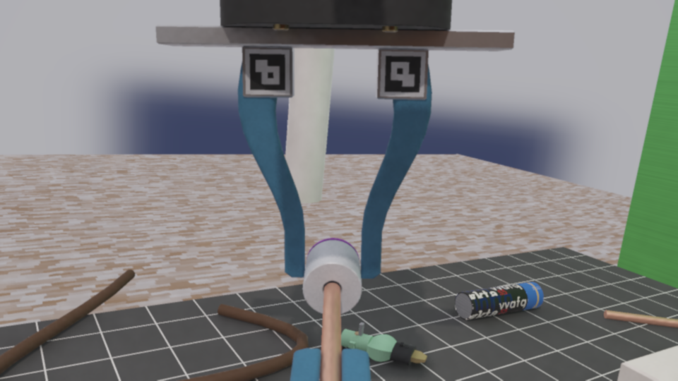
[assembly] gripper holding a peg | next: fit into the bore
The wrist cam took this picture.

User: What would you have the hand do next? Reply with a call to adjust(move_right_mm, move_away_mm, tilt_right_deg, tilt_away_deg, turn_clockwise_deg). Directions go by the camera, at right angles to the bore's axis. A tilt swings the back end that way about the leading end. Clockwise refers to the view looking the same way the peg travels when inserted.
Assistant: adjust(0.0, 0.1, 0, 0, 0)
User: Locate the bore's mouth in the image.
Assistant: [332, 289]
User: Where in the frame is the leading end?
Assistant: [332, 289]
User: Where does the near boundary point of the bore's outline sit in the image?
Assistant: [332, 281]
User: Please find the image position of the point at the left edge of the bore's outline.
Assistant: [323, 289]
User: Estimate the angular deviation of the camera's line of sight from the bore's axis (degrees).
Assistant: 28
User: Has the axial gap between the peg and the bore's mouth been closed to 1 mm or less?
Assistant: yes
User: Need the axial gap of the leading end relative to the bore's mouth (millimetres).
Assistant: 0.2
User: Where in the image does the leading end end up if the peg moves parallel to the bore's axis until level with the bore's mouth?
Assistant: [332, 289]
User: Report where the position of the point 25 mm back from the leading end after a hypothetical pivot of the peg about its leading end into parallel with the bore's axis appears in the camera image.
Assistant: [331, 327]
